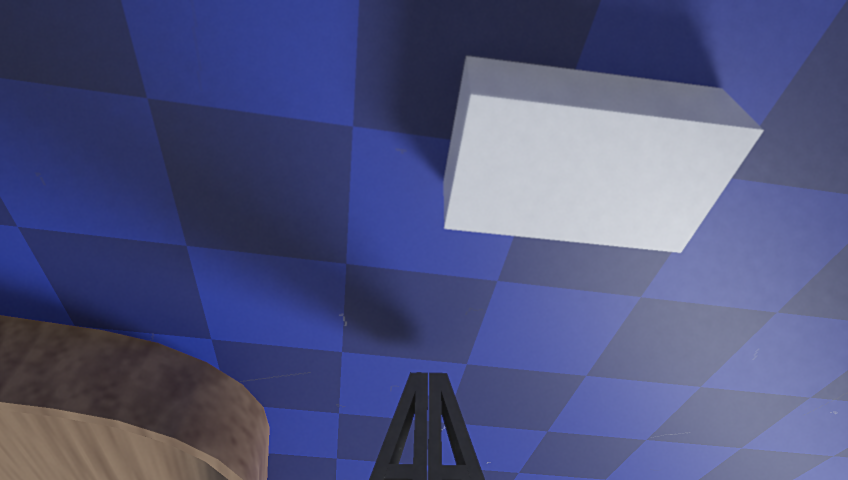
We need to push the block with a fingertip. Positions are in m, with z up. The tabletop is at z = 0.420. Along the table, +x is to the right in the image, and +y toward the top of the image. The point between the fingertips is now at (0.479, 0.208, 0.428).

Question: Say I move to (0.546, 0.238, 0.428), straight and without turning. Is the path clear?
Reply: Yes

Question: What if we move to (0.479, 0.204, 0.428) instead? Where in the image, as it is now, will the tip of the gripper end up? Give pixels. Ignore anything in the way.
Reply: (428, 390)

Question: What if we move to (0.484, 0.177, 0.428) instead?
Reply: (446, 441)
